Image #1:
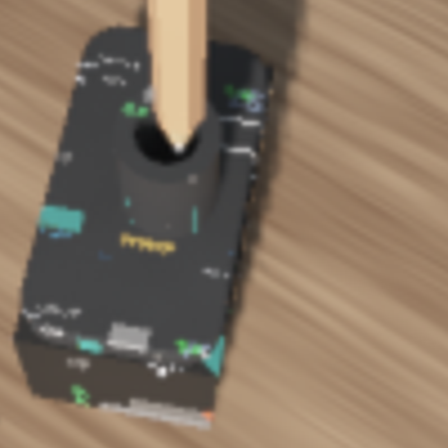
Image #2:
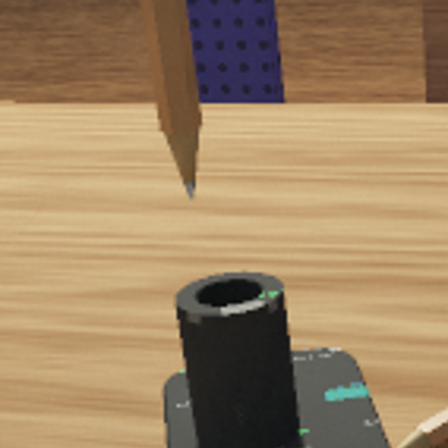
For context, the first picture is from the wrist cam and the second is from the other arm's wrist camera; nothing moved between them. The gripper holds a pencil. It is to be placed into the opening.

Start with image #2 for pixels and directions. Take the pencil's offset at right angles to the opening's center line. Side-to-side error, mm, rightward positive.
-5 mm
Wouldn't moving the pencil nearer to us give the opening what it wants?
Yes
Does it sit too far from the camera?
Yes.
